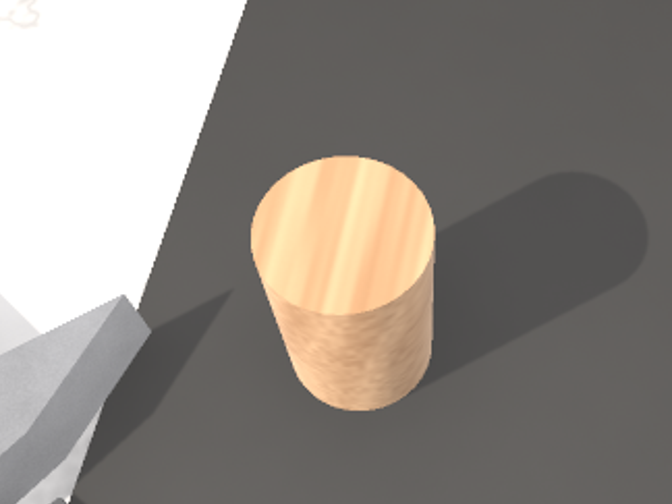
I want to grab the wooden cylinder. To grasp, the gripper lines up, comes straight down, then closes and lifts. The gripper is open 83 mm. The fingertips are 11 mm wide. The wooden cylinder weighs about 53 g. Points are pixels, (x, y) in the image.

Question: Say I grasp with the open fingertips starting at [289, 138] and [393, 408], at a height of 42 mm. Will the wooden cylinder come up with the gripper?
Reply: Yes
